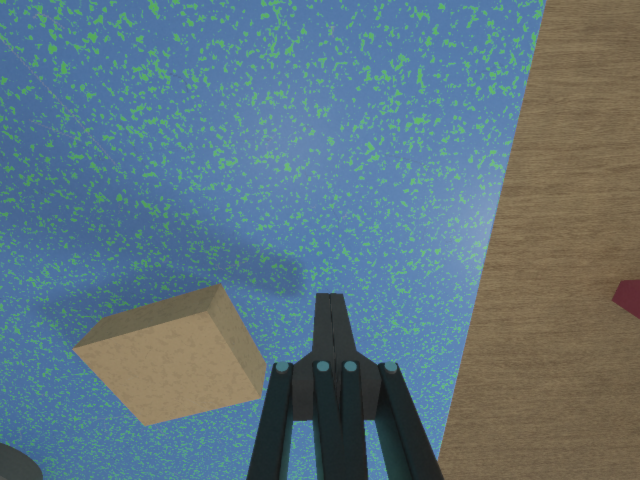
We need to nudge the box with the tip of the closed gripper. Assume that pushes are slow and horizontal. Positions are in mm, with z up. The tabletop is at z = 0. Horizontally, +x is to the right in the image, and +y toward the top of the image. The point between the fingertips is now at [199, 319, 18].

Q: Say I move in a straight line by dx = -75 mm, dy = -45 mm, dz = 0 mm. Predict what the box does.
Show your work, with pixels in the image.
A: The push goes from [328, 310] to [205, 371].
In the image, it goes mostly left.
The center of mass is at [181, 357]. Projected to the push's height, it's at [177, 365].
The push's line passes below the center of mass.
Pushing left, below the center of mass, turns it clockwise.
Answer: It slides, and turns clockwise by about 20° (seen from above).

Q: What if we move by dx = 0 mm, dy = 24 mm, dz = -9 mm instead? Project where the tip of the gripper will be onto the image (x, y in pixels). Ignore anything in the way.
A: [328, 264]

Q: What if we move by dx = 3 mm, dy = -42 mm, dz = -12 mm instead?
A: [330, 350]

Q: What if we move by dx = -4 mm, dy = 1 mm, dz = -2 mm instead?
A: [321, 306]

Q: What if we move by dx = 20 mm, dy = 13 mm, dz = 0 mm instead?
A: [367, 291]

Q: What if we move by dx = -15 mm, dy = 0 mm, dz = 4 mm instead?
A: [301, 316]

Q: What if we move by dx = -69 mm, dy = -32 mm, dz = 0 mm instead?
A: [211, 355]
